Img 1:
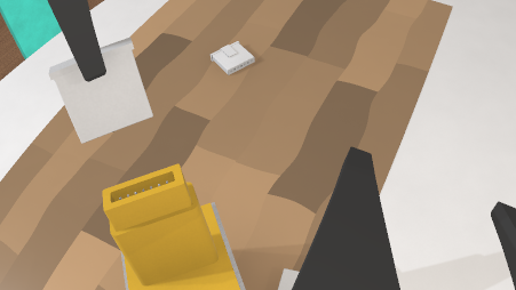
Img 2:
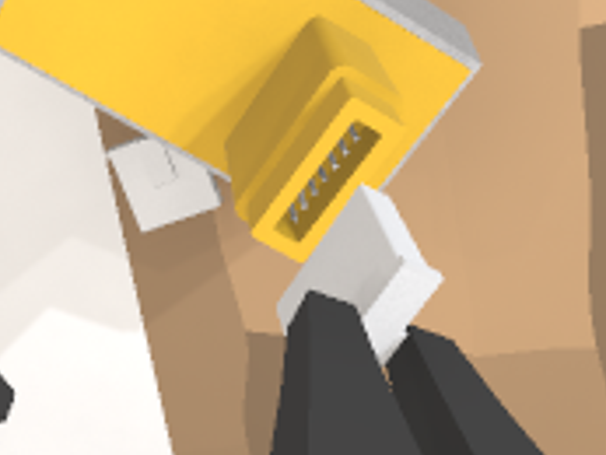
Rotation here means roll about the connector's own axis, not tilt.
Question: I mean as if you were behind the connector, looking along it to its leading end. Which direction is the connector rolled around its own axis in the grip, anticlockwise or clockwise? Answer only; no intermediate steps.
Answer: clockwise
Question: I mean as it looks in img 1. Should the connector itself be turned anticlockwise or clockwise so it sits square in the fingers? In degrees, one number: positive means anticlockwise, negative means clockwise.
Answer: 6
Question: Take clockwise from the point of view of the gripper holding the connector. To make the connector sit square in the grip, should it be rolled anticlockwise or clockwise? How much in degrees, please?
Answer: anticlockwise, 6 deg
